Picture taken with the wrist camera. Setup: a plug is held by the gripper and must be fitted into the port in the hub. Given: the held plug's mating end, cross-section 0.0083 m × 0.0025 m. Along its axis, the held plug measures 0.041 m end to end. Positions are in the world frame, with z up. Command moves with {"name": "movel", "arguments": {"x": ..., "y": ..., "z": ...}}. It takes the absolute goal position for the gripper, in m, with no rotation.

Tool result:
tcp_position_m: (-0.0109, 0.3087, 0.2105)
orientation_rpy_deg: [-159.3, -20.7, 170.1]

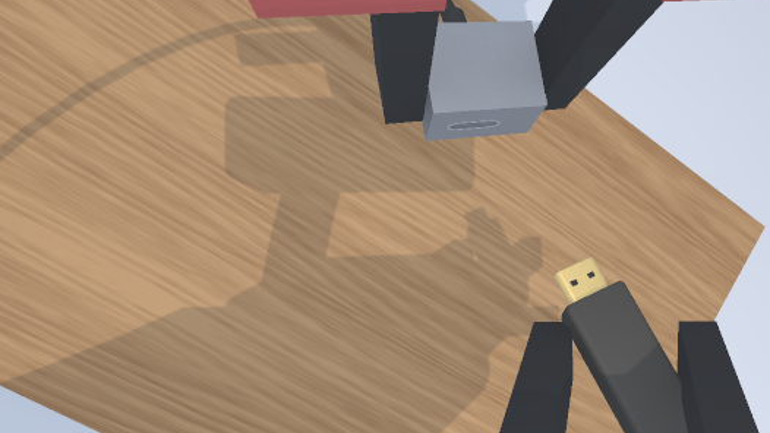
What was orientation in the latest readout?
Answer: [-159.3, -20.7, 170.1]
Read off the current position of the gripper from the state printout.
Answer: (-0.0109, 0.3087, 0.2105)
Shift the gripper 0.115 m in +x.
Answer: {"name": "movel", "arguments": {"x": 0.1041, "y": 0.3087, "z": 0.2105}}
